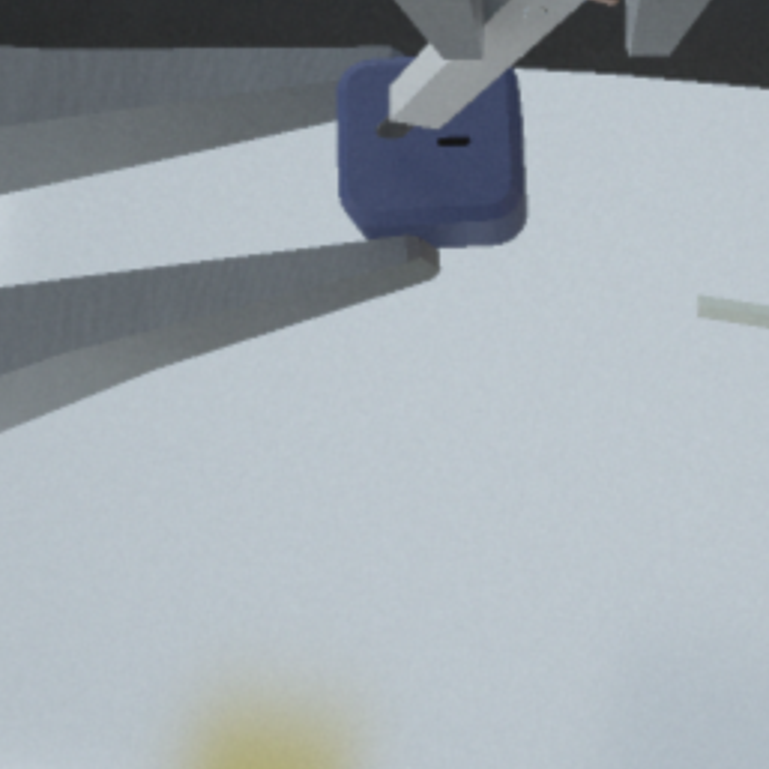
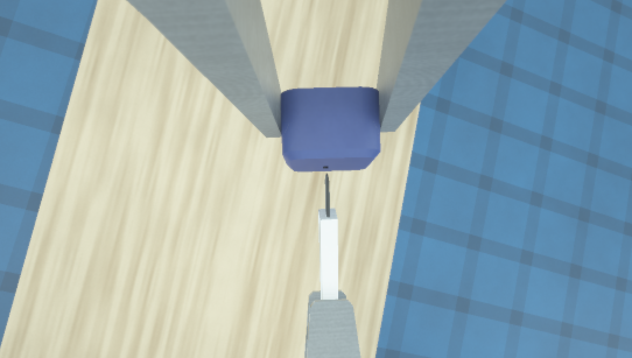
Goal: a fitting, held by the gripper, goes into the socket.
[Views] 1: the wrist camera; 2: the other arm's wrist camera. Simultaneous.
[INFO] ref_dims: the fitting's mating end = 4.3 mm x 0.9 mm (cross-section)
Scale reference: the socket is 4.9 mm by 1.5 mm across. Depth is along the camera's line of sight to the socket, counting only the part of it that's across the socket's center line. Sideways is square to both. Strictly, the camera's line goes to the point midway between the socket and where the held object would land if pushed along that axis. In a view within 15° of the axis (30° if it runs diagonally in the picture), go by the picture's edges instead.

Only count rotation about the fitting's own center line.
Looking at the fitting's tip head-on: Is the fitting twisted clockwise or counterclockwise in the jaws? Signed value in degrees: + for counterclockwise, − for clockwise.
1
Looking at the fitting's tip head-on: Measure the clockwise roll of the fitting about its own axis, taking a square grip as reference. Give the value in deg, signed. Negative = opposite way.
-1
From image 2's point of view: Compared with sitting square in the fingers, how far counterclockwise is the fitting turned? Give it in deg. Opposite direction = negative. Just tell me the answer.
1
